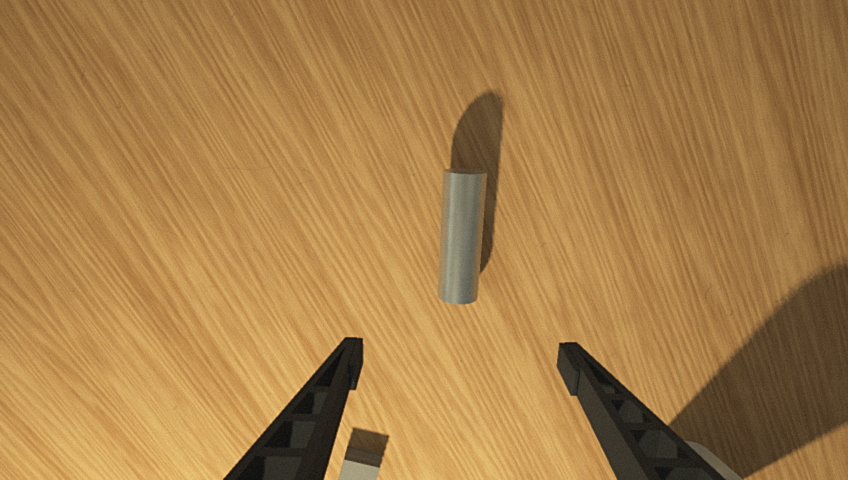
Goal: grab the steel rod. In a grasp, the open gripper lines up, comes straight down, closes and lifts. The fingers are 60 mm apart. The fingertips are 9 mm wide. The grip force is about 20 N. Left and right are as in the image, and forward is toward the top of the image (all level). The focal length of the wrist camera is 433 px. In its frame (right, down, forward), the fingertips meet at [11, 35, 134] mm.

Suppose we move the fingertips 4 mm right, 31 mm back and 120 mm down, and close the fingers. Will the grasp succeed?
Yes.

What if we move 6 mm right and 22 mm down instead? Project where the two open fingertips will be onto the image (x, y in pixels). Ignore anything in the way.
[390, 317] and [557, 321]

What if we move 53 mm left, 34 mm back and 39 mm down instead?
[256, 370] and [398, 374]
